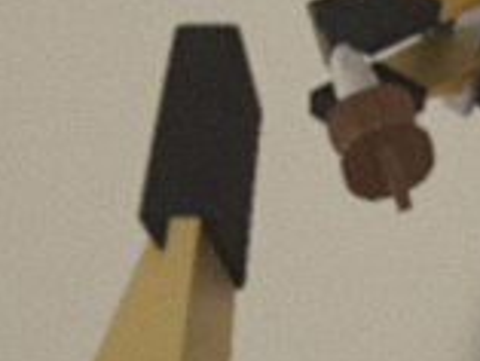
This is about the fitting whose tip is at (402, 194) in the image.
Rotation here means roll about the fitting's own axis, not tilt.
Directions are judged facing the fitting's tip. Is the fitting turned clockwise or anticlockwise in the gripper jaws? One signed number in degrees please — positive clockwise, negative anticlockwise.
-19
